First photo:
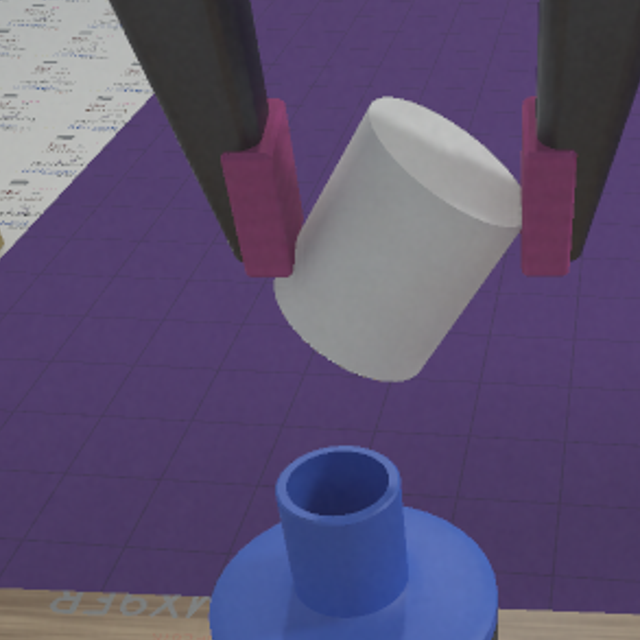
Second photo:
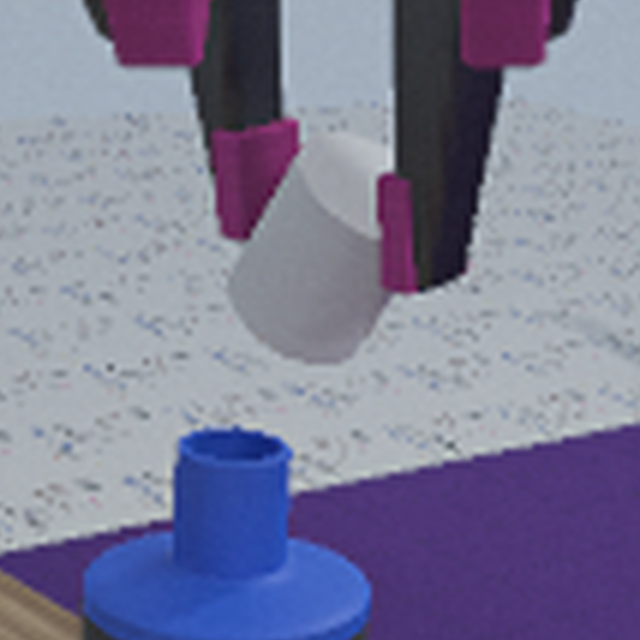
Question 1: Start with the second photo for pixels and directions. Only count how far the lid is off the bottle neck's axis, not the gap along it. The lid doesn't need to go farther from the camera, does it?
No, it doesn't.
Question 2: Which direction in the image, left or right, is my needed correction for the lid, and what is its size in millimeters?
Left, 7.4 mm
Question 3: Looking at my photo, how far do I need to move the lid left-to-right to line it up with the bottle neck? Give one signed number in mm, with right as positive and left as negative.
-7.4 mm
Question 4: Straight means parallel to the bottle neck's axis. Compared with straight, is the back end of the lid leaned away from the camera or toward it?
Toward the camera
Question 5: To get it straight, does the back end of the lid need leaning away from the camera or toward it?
Away from the camera
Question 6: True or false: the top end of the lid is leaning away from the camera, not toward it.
False
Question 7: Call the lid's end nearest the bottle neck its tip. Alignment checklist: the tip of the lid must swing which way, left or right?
right
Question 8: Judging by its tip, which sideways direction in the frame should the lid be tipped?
Right
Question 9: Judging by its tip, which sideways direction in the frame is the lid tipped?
Left
